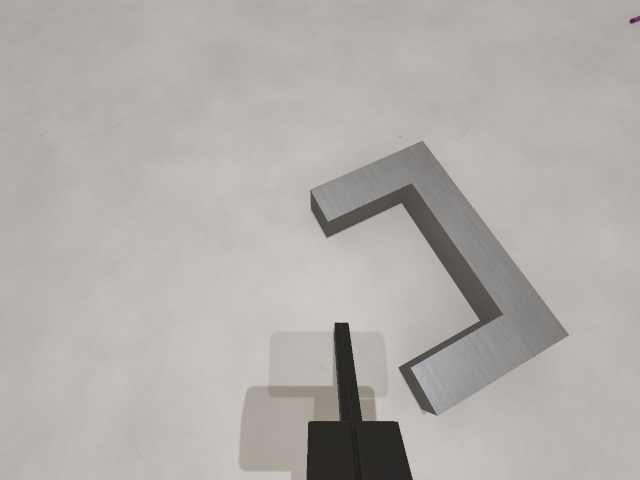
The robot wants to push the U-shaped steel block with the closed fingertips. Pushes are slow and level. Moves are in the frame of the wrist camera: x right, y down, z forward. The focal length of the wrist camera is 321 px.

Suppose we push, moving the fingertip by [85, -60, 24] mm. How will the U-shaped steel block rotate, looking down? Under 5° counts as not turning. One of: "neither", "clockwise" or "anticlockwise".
neither

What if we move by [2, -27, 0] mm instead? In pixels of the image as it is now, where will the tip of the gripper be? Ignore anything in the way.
[344, 273]

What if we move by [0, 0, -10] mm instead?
[342, 336]
